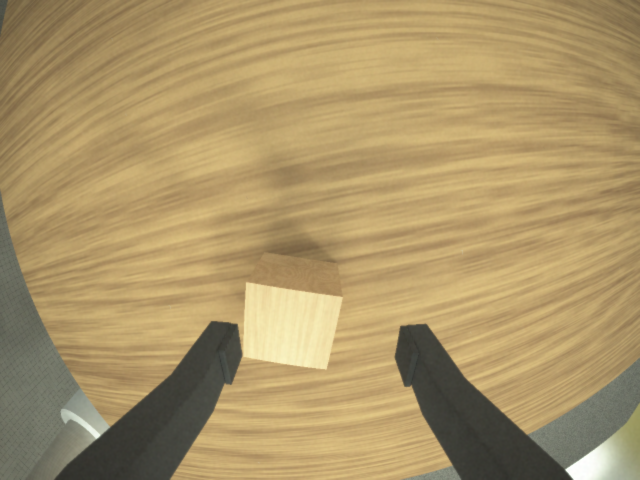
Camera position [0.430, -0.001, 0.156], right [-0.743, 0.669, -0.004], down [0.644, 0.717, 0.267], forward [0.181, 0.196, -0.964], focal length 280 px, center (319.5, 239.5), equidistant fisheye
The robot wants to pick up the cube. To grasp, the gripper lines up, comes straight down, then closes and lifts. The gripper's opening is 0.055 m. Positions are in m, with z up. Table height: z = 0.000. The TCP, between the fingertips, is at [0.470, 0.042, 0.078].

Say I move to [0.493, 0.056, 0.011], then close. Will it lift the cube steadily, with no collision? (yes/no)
no
